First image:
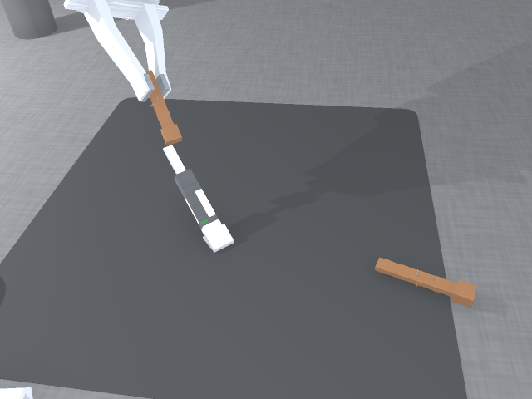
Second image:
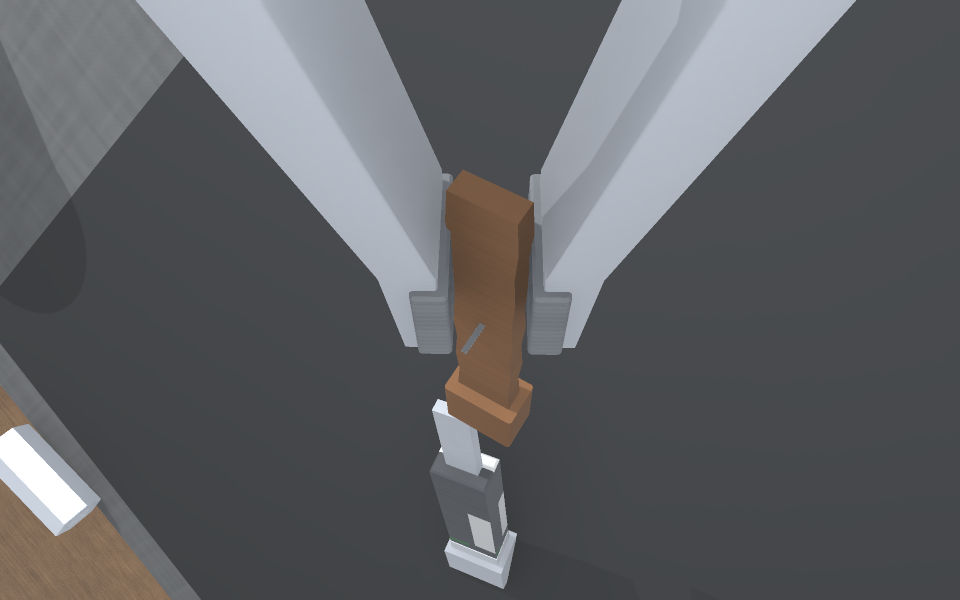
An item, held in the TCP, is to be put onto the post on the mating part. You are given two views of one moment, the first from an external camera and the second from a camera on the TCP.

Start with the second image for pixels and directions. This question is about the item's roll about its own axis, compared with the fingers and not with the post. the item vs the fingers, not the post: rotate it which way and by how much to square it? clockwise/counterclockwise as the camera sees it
counterclockwise, 30.3°
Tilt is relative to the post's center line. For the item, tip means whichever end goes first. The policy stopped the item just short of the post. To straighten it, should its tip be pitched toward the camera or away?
Its tip should be pitched toward the camera.
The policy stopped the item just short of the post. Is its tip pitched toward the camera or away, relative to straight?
Its tip is pitched away from the camera.
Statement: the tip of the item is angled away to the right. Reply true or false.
false
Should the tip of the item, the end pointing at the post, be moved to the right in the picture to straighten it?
Yes
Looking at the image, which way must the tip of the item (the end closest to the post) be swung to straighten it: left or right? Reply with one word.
right
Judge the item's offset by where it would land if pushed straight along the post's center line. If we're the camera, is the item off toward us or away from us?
toward us
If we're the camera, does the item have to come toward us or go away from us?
away from us
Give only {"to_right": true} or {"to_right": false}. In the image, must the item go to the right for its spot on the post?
{"to_right": false}
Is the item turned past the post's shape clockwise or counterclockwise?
clockwise
